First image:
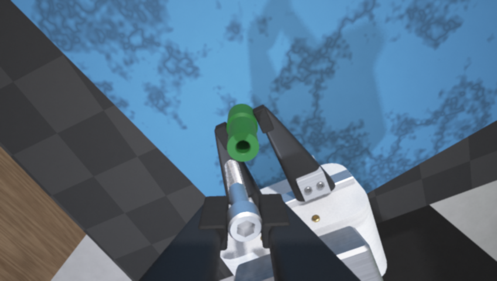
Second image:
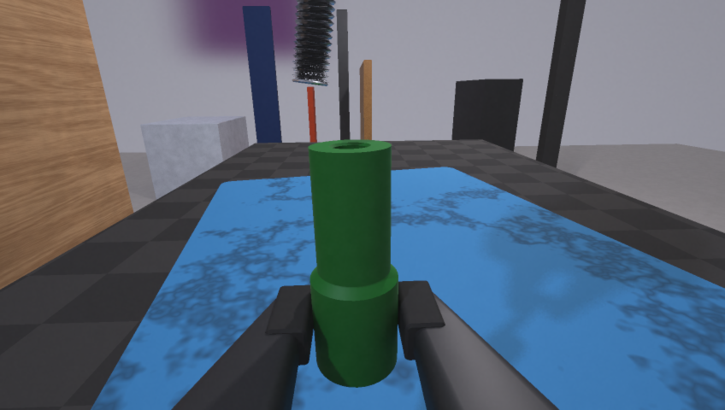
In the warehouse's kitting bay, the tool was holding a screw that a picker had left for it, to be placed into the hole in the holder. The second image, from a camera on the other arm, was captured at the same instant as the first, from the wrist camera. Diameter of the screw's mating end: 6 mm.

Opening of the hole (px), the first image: (243, 147)
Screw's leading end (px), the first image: (231, 166)
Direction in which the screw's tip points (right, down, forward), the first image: [-0.16, -0.32, 0.93]
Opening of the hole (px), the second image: (349, 145)
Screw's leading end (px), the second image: (310, 83)
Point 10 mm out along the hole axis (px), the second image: (347, 84)
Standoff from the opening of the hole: 0.0102 m
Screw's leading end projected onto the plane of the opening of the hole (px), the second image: (314, 147)
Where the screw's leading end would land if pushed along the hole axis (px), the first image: (232, 154)
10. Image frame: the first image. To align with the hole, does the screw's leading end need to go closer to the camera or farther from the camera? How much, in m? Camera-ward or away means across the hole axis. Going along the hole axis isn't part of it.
0.0038 m closer
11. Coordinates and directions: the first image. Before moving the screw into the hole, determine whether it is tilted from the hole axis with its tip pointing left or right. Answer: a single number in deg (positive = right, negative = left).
-7.1
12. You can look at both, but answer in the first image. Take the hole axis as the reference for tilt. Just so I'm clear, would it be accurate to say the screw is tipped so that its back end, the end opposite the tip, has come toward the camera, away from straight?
Yes
